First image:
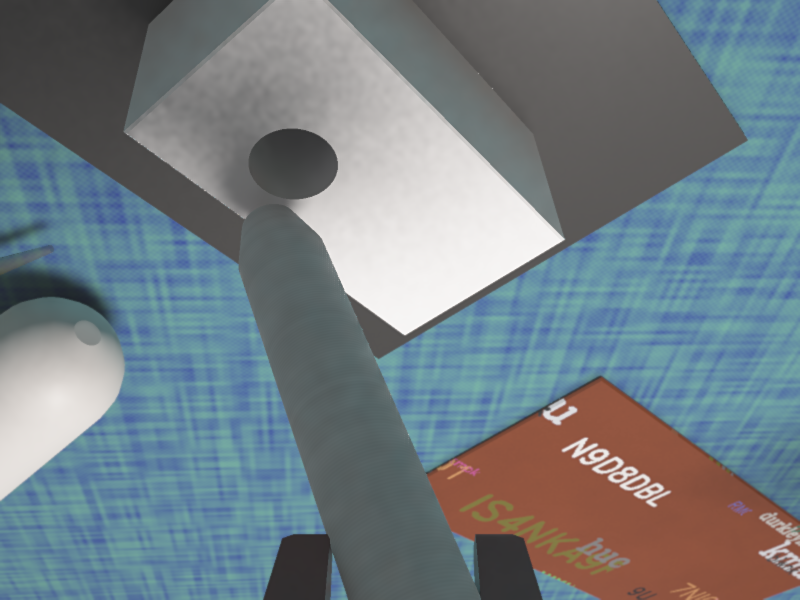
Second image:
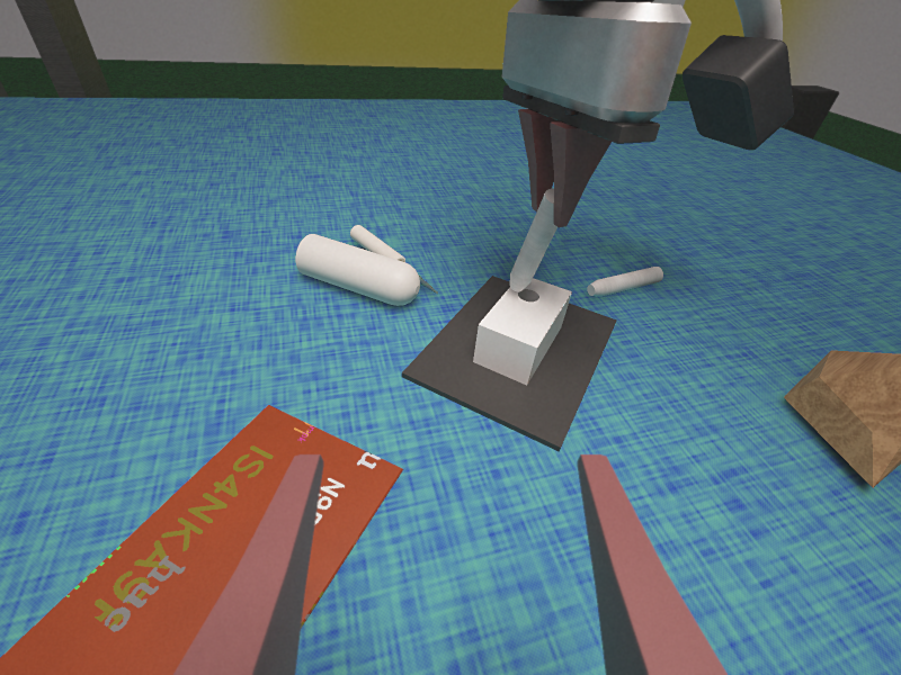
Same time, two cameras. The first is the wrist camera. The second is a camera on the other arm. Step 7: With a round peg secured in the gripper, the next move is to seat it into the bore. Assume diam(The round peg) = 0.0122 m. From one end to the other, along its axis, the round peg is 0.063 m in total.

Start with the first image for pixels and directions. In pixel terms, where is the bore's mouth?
(293, 165)
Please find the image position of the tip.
(269, 226)
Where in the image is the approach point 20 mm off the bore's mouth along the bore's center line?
(292, 265)
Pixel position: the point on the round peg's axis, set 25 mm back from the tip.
(318, 352)
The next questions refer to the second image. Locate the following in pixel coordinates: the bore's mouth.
(528, 295)
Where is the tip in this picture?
(516, 286)
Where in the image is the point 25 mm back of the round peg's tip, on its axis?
(530, 255)
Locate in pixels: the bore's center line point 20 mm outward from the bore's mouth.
(535, 265)
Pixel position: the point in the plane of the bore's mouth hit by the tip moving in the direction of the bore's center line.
(515, 293)
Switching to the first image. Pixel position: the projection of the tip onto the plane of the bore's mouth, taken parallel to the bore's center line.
(270, 203)
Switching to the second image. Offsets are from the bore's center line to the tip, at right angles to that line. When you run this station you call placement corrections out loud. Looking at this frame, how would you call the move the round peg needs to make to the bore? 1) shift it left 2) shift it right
2
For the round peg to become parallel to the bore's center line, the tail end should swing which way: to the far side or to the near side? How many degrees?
Far side, 12 degrees
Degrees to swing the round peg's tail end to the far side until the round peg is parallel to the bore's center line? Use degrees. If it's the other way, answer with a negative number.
12
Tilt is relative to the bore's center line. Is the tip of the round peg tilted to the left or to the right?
The tip is tilted to the left.
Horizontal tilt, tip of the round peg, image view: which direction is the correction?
Right
